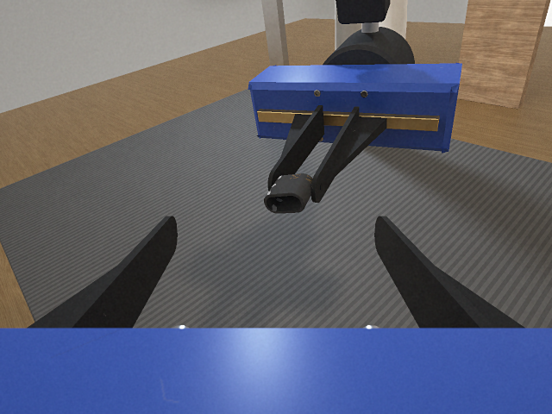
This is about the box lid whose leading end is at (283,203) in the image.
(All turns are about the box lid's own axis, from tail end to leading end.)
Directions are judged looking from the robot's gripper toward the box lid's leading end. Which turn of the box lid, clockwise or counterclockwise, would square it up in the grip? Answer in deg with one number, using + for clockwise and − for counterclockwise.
-12
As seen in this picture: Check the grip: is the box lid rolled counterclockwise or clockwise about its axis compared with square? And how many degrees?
12° counterclockwise
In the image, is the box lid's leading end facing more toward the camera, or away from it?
toward
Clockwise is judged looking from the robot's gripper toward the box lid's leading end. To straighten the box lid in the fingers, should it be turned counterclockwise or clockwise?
counterclockwise
